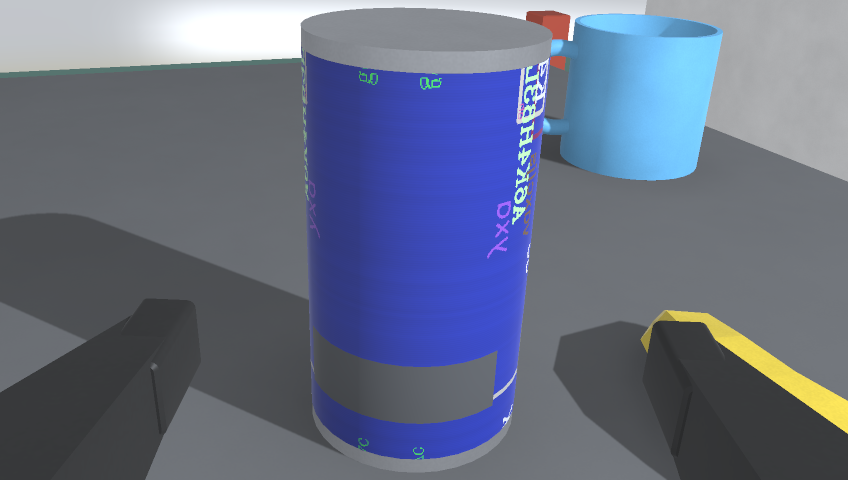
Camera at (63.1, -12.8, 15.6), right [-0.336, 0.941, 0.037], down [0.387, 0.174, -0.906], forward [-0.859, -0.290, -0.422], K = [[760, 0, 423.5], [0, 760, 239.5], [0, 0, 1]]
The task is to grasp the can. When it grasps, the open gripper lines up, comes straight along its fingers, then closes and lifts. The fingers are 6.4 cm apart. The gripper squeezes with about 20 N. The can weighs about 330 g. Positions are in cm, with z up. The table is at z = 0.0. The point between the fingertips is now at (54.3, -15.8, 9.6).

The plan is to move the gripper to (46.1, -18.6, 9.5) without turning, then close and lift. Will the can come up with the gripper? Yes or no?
No
